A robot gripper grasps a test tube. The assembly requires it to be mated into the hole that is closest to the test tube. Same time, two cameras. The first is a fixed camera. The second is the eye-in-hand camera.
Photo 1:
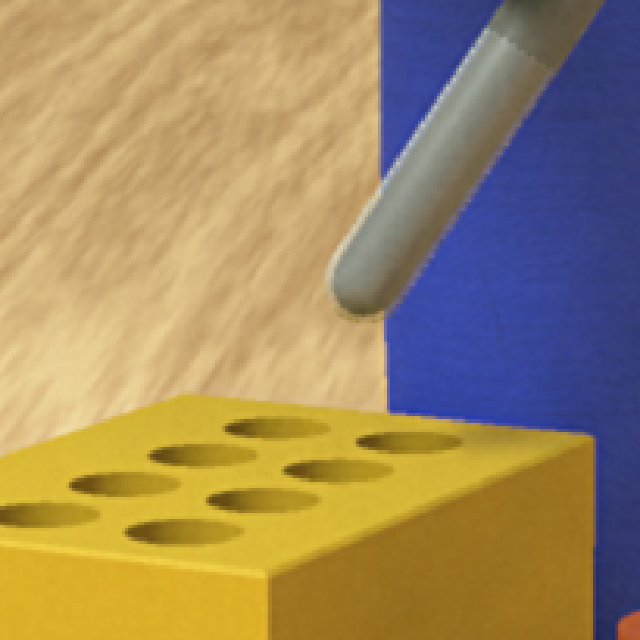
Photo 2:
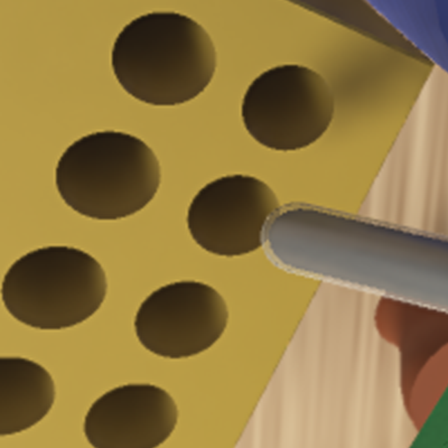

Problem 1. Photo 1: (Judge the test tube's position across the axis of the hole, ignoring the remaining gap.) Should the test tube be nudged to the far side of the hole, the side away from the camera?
No

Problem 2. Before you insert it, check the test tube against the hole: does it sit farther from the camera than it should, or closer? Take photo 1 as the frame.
Farther

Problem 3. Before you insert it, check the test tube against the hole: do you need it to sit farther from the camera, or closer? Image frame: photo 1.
Closer

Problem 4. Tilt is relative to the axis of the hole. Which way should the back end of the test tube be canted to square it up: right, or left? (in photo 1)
It should be canted left.

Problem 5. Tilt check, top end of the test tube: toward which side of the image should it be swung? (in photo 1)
Left

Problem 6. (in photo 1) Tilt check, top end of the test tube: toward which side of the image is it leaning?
Right

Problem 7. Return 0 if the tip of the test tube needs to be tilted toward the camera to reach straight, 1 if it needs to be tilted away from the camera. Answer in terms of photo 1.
1

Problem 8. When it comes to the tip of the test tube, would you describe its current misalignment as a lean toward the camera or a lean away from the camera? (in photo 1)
Toward
